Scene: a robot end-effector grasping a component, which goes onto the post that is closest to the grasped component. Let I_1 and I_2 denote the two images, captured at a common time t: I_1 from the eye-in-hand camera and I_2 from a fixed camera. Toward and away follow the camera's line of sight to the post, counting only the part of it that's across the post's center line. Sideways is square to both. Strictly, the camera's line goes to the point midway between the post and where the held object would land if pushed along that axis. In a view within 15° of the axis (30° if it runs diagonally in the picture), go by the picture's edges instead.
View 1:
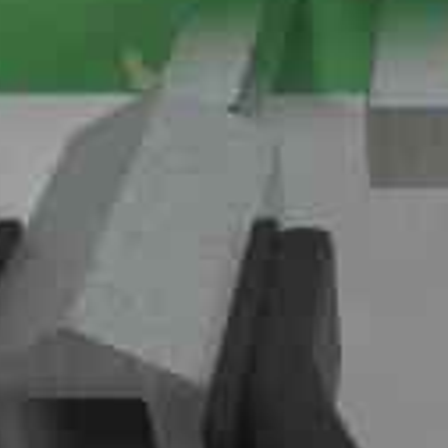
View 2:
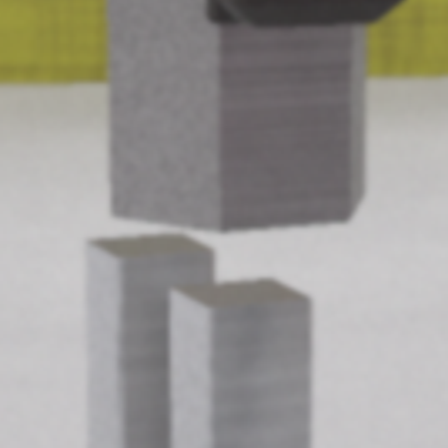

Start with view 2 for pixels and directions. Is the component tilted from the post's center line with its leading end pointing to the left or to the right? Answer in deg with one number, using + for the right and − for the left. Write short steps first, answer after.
Leading end at (241, 208)
10 mm back along its center line: (240, 92)
If it were straight, that would be at (240, 92)
The difference has a component of 0.0 px to the left
At about 12.06 px/mm, that's 0.0 / 12.06 = 0.0 mm
Its tail end leans asin(0.0 / 10) = 0° that way
Final answer: 0

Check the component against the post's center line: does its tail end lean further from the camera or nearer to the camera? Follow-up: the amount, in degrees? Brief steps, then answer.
If it were straight, the component would be seen about 79° from end-on
It's seen about 79° from end-on
Its tail end leans 79 - 79 = 0°
Final answer: 0°

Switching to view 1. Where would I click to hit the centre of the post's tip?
(195, 148)

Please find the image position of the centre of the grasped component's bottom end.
(183, 184)

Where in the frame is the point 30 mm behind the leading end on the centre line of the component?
(118, 370)

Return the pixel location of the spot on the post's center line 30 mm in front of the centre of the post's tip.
(137, 317)

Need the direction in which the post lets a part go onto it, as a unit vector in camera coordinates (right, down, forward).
[0.00, -0.59, 0.81]

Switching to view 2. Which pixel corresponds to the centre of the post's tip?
(241, 292)

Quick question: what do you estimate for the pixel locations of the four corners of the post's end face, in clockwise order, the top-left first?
(168, 286), (272, 276), (315, 298), (208, 309)

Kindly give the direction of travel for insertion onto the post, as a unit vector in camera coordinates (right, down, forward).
[-0.03, 0.99, 0.16]

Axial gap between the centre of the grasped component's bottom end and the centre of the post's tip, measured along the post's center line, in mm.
7.3 mm

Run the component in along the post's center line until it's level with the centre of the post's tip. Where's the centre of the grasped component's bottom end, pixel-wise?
(241, 292)

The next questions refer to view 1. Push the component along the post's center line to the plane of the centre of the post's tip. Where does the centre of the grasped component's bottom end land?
(195, 148)
